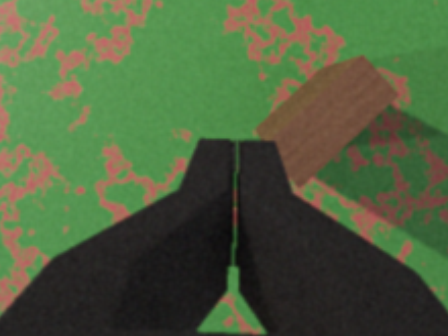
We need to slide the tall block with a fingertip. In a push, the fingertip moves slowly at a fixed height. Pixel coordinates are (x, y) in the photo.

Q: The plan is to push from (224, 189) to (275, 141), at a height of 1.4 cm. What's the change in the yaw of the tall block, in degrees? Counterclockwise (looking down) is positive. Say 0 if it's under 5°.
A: 0
